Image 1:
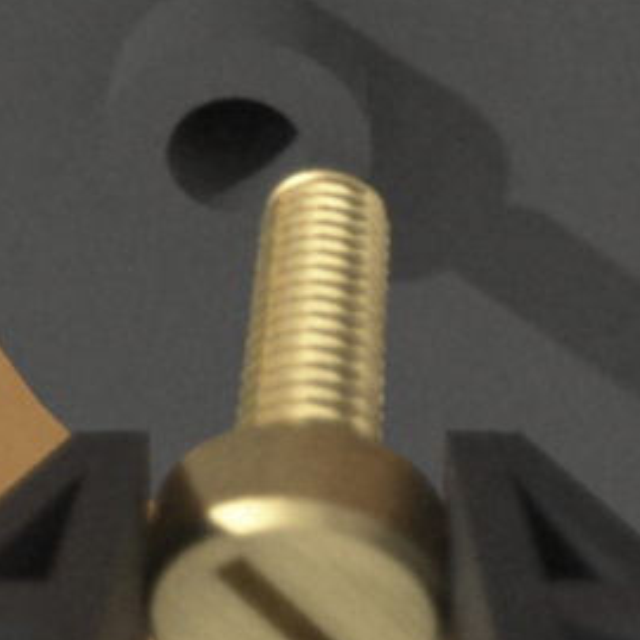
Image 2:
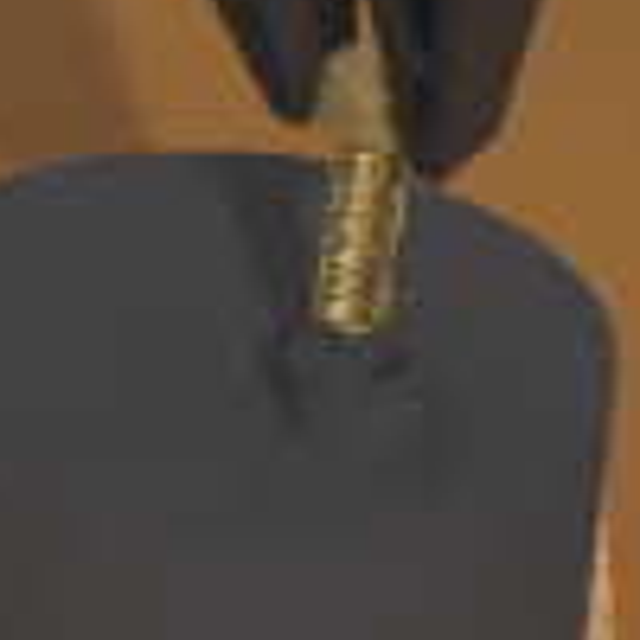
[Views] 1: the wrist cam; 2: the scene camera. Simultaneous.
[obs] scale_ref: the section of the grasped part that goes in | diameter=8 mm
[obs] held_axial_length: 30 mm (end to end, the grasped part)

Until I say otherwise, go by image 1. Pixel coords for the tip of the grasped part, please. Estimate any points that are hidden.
(326, 216)
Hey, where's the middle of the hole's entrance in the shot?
(235, 155)
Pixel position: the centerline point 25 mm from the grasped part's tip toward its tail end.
(299, 544)
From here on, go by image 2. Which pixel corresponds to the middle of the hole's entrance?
(367, 357)
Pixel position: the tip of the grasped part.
(346, 314)
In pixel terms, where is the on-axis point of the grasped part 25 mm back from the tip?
(383, 112)
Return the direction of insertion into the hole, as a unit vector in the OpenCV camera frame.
[-0.04, 0.85, 0.53]
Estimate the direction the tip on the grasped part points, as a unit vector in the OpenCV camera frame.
[-0.12, 0.84, 0.53]
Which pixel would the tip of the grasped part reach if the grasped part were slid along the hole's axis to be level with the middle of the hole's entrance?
(345, 328)
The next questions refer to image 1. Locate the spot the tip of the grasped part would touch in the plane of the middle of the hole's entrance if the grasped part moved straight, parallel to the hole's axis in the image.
(325, 199)
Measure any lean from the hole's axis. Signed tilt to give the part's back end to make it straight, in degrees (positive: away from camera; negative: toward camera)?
-3°
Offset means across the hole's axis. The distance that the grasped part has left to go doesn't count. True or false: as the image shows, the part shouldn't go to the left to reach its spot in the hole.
False
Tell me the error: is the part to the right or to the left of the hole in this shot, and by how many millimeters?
To the right, 5.8 millimeters
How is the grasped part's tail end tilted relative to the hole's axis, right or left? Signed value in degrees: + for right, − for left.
-4
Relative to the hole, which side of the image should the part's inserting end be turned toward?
Left
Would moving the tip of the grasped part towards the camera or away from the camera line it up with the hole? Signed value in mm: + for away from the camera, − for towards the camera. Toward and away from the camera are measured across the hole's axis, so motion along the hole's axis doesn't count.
-3.3
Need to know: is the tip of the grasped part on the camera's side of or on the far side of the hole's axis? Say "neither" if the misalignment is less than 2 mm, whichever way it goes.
Far side
